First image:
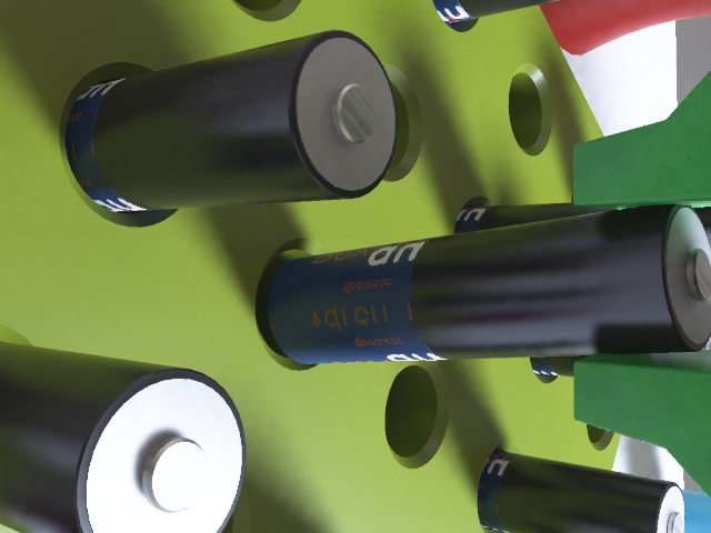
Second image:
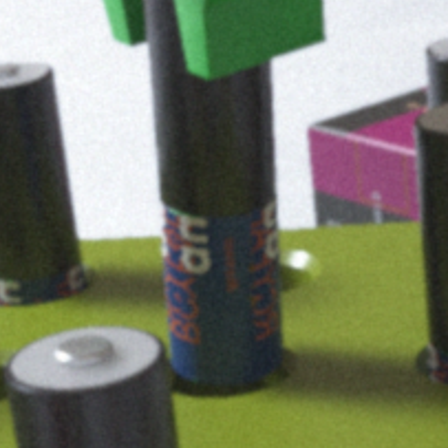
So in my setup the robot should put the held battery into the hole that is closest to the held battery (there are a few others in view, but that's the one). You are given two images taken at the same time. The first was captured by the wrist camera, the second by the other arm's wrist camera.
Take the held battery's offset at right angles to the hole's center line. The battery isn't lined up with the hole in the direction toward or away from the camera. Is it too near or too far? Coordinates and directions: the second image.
Too far
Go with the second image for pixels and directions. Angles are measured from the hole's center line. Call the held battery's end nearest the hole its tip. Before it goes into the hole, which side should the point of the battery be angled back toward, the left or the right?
It should be angled back toward the right.
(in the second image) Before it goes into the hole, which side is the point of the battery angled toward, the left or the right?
It's angled toward the left.
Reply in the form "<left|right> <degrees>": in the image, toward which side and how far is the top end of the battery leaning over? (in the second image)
right 3
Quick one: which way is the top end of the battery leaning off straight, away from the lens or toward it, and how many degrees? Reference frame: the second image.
Toward the lens, 6°
